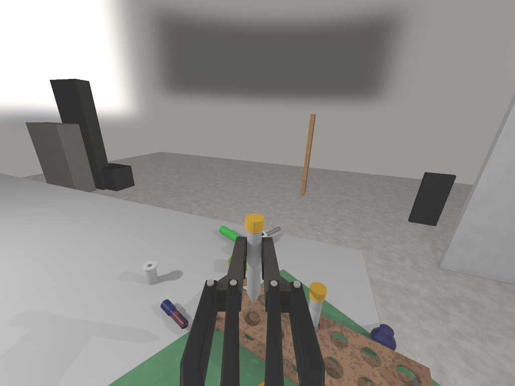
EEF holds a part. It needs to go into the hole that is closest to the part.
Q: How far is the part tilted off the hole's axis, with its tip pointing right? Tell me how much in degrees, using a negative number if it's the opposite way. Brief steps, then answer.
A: Tip at (253, 300)
50 mm back along its center line: (253, 261)
If it were straight, that would be at (255, 262)
The difference has a component of 1.1 px left
At about 1.04 px/mm, that's 1.1 / 1.04 = 1.1 mm
Its rear end leans asin(1.1 / 50) = 1° that way, so its tip points right
=> +1

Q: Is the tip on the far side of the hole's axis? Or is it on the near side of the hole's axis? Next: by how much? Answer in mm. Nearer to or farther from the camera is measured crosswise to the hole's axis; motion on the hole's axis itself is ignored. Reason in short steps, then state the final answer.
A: Tip at (253, 300), hole at (253, 317)
Gap along the axis ≈ 39.0 mm
Pushed straight in, it lands at (252, 326)
Its miss has a component of 8.4 px to the near side
Scale that way ≈ 0.84 px/mm
Offset = 8.4 / 0.84 = 10.0 mm
=> Near side, 10.0 mm
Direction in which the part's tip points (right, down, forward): [-0.01, 0.94, 0.34]
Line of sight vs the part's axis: 41°
